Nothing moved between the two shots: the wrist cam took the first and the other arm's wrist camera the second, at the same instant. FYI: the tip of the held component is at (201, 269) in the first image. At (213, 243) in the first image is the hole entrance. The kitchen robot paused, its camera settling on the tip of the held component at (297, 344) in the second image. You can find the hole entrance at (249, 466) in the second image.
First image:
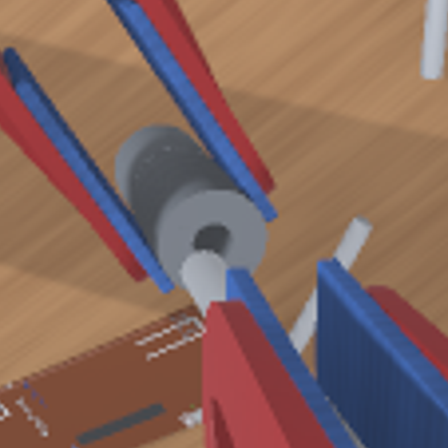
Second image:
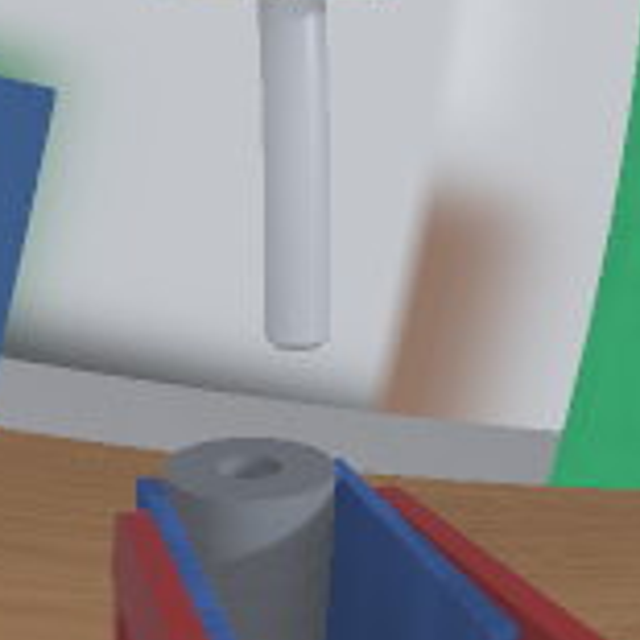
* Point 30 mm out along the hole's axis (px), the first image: (286, 342)
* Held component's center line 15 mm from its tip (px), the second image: (296, 151)
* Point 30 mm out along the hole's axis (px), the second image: (247, 100)
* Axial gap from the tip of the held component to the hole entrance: 11.1 mm
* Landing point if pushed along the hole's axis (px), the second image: (294, 477)
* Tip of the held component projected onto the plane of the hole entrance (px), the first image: (180, 237)
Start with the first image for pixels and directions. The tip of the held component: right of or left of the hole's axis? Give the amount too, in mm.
4.3 mm left
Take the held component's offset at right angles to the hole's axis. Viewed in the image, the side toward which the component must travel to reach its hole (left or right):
Right
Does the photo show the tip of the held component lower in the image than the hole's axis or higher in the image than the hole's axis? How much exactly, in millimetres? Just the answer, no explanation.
1.1 mm higher
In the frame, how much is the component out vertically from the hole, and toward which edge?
1.1 mm, toward the top edge
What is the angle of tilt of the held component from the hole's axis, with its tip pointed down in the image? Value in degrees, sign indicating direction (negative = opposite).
1
